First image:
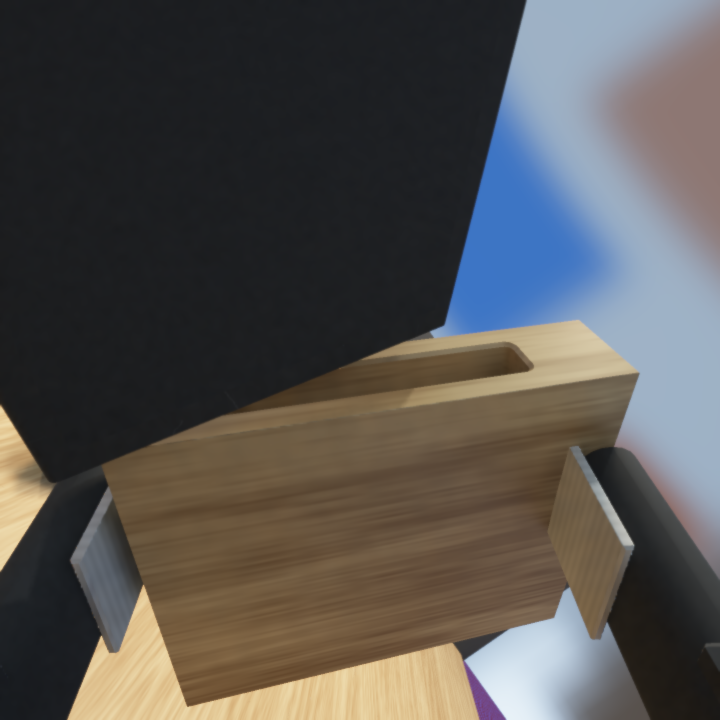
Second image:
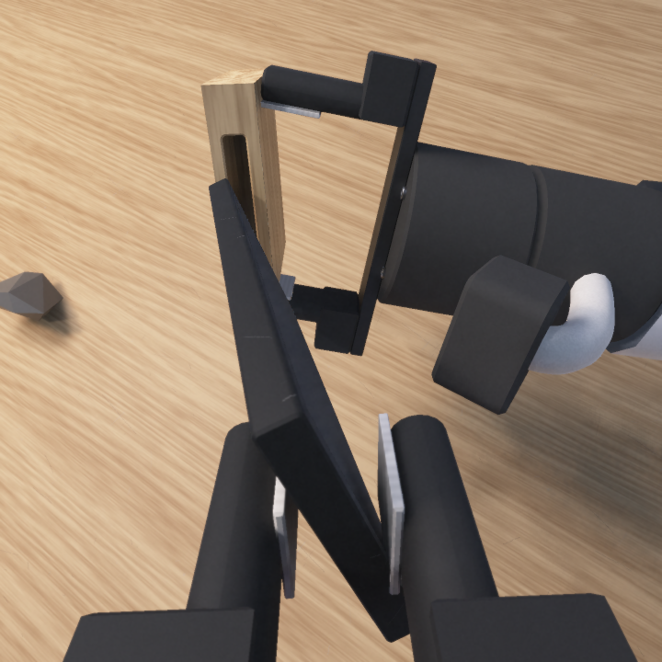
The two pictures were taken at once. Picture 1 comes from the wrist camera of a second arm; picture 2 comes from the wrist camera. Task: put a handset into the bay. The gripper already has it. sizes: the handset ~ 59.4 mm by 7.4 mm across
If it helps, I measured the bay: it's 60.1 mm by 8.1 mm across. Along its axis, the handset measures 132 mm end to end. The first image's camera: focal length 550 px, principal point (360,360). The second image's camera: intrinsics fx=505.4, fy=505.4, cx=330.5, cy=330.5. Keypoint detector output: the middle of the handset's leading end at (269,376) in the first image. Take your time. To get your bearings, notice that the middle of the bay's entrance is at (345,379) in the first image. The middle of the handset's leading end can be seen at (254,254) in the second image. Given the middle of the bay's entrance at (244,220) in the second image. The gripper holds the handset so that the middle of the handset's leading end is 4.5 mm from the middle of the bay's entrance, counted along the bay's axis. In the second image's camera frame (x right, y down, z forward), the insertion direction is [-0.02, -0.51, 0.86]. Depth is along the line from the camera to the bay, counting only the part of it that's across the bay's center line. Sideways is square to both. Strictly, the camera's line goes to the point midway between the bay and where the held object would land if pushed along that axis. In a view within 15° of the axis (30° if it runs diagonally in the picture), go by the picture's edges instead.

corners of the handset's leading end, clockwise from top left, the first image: (41,443), (419,302), (443,325), (53,483)
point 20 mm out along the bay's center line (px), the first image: (343,259)
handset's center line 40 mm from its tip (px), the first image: (249,80)
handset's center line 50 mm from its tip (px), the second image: (274,314)
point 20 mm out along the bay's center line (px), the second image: (236,240)
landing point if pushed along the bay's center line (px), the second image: (255,250)
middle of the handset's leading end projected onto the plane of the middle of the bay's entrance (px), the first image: (271,401)

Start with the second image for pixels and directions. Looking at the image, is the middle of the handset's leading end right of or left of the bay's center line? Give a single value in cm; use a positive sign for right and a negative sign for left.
0.7

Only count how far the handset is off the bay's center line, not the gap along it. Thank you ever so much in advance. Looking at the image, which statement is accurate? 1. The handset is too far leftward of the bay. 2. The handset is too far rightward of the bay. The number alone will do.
2

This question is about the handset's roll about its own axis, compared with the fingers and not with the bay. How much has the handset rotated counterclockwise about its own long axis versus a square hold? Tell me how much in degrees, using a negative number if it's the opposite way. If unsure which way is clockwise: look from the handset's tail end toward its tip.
19

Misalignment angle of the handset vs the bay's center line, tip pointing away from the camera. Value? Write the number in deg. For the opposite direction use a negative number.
6

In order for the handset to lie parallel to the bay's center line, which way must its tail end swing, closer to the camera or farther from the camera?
farther

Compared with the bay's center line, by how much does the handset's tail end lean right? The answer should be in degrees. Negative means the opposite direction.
12

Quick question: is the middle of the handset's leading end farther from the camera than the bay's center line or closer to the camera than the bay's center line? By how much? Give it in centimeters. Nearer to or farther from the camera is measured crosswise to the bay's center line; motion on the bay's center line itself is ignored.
farther, 0.9 cm

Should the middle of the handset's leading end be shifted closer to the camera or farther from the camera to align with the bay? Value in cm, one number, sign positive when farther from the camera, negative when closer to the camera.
-0.9

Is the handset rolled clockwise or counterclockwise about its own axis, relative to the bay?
counterclockwise

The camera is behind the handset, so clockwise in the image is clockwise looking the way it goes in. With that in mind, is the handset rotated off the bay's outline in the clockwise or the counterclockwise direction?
It's rotated off in the counterclockwise direction.
